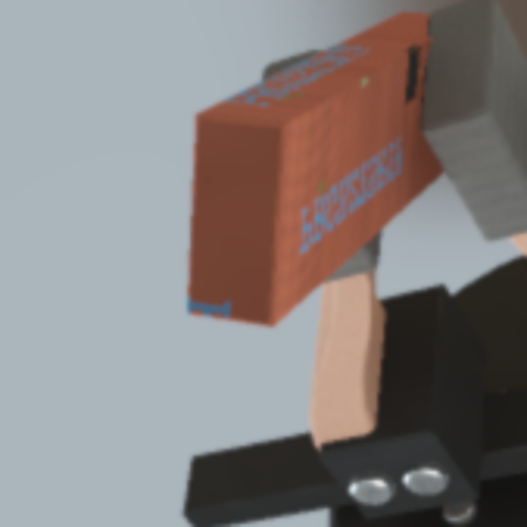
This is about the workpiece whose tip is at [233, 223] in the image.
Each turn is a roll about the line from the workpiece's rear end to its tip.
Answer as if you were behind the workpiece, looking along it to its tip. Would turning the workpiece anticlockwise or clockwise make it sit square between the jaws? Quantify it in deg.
22° clockwise
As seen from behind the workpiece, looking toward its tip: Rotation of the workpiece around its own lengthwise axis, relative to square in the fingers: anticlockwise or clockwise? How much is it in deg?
22° anticlockwise
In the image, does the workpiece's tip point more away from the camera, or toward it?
Toward
